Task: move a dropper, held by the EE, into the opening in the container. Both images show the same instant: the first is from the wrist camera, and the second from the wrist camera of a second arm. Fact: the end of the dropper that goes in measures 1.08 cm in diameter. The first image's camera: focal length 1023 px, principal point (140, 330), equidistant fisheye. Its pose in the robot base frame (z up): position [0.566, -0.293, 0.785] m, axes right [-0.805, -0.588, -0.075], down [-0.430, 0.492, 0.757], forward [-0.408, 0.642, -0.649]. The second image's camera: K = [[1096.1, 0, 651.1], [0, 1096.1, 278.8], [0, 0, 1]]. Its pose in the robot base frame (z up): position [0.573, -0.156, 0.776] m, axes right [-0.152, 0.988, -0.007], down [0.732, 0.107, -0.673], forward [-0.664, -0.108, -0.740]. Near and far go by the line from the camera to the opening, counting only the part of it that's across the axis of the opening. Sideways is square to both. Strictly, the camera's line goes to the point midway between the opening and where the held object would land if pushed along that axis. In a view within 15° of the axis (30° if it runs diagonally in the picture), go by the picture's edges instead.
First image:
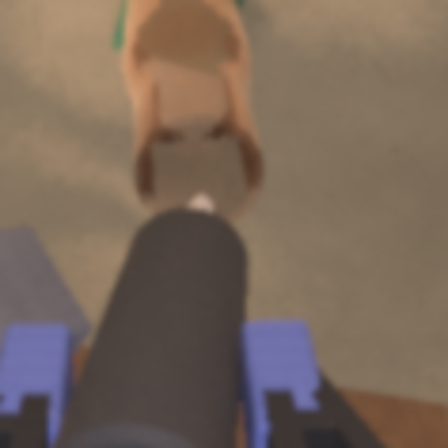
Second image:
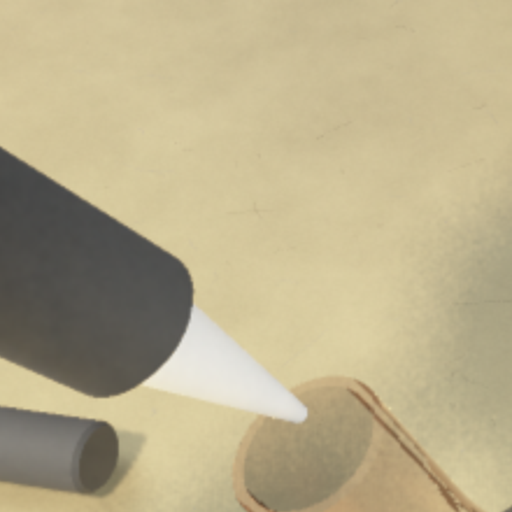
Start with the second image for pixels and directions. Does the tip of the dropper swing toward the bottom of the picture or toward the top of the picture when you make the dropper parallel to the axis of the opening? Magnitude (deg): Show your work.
Tip at (299, 414)
30 mm back along its center line: (105, 310)
If it were straight, that would be at (141, 258)
The difference has a component of 62.8 px toward the bottom of the picture
At about 10.98 px/mm, that's 62.8 / 10.98 = 5.7 mm
Its tail end leans asin(5.7 / 30) = 11° that way, so its tip points toward the top of the picture
So: 11 deg down
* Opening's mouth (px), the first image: (199, 174)
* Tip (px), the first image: (202, 201)
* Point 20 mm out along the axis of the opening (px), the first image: (206, 237)
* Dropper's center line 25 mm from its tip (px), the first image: (189, 259)
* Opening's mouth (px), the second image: (307, 446)
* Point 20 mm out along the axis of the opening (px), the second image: (213, 356)
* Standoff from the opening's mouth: 5.2 mm
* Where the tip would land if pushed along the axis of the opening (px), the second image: (322, 436)
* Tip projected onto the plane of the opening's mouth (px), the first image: (200, 186)
